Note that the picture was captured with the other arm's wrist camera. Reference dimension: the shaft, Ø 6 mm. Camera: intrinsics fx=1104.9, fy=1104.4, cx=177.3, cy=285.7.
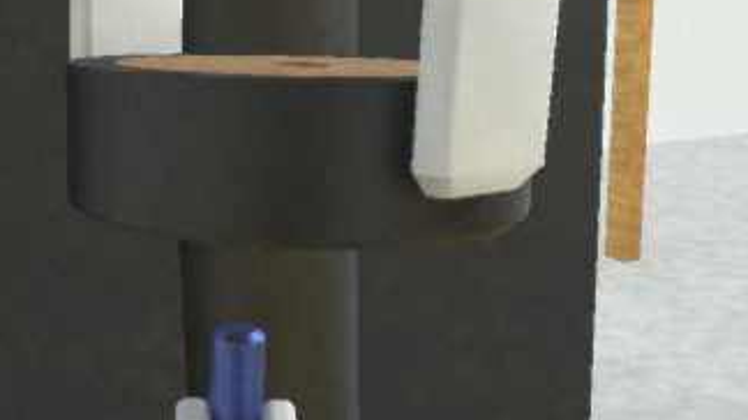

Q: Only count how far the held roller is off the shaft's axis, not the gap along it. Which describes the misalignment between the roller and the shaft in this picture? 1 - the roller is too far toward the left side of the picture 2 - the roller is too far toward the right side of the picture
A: 2
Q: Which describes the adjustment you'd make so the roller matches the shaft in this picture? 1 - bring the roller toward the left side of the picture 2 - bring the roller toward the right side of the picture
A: 1
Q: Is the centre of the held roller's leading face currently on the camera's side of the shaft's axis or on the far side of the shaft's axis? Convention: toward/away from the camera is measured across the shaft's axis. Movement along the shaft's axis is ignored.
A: camera's side
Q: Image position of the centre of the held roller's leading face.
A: (292, 203)
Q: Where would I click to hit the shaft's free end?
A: (238, 328)
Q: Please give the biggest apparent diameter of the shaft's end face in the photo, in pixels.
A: 39 px
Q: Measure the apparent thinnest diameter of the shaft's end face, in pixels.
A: 11 px
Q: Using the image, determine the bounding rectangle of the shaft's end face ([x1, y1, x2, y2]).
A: [218, 322, 257, 333]
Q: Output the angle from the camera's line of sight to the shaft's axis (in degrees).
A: 73.5 degrees
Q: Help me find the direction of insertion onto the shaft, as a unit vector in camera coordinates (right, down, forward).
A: [-0.02, 0.97, 0.25]
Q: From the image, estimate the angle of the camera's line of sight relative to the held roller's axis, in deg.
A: 80.1 degrees
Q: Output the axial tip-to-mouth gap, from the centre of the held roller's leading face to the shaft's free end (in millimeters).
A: 14.9 mm
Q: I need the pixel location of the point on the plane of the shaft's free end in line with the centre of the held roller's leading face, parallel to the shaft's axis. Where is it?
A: (287, 342)
